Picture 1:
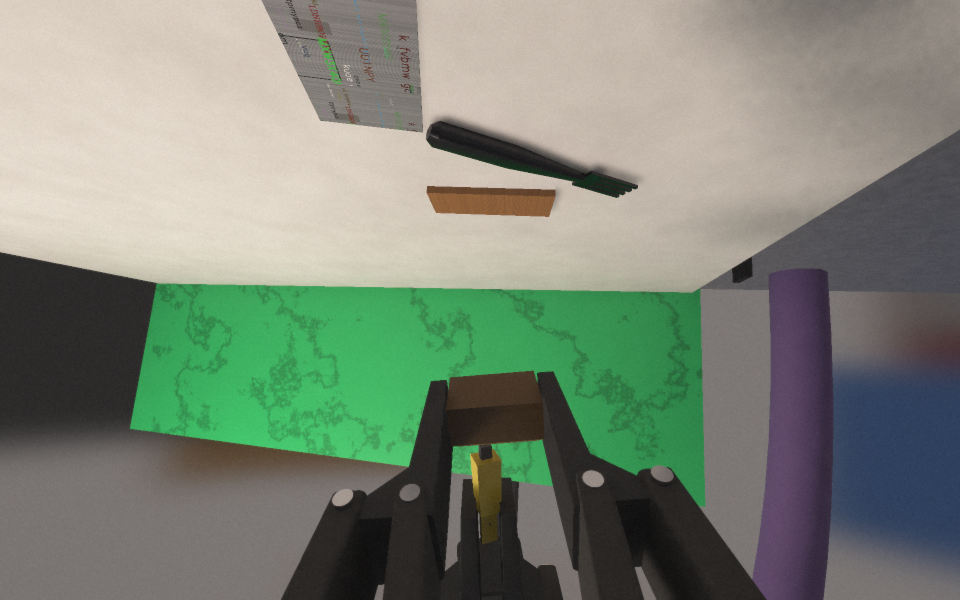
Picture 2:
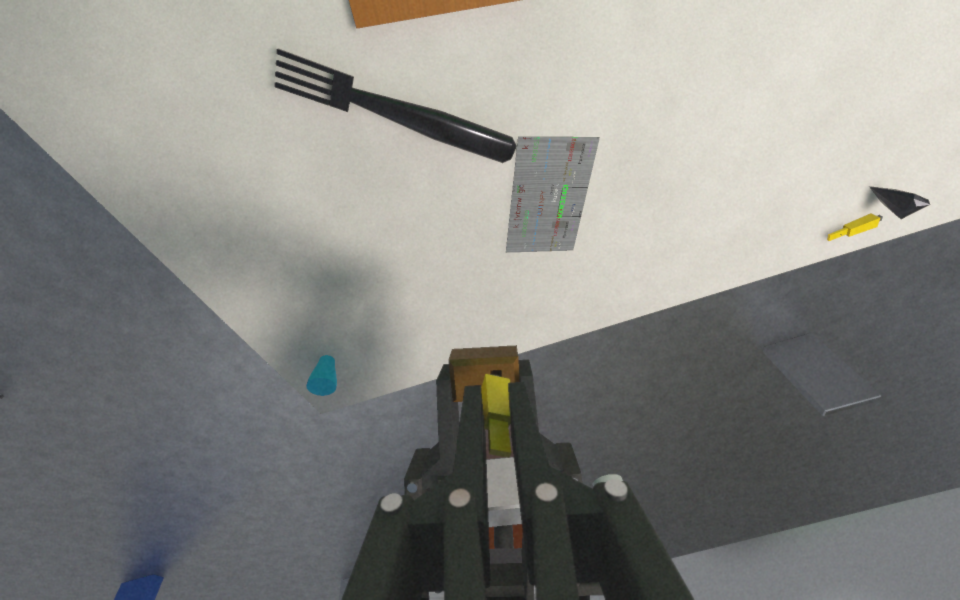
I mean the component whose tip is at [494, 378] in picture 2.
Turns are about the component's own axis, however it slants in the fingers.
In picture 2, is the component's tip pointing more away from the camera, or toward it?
away
